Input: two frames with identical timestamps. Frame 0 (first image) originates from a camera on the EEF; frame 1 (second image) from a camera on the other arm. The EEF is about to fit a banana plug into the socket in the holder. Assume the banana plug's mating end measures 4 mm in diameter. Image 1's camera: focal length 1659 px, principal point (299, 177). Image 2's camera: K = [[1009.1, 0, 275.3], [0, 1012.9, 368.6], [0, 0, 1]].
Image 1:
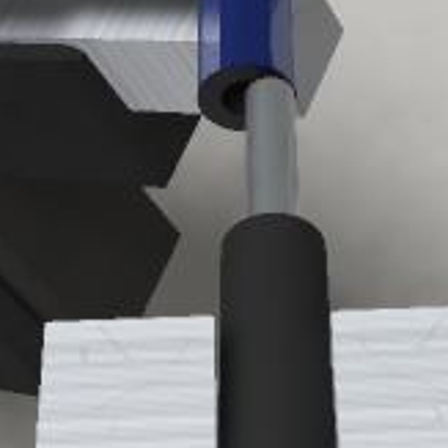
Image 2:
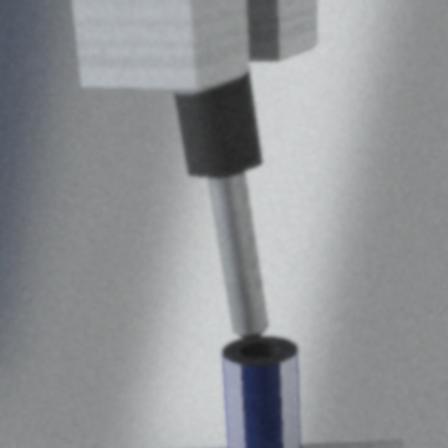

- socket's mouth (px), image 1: (246, 98)
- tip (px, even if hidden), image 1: (269, 91)
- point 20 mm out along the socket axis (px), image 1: (252, 291)
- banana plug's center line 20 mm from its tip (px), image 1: (273, 269)
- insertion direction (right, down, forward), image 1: [-0.04, -0.76, 0.65]
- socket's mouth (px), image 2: (259, 350)
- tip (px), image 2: (251, 333)
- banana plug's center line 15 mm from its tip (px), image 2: (230, 196)
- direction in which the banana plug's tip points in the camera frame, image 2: [0.14, 0.91, 0.38]
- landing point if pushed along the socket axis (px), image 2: (251, 342)
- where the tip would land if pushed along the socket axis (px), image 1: (269, 82)
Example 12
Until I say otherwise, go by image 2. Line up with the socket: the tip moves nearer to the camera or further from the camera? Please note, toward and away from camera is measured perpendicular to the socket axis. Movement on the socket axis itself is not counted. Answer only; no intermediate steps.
nearer
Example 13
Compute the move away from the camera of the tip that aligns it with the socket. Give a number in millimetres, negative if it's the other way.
-2
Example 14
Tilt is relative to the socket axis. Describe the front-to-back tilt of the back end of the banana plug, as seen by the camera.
Leaning away from the camera
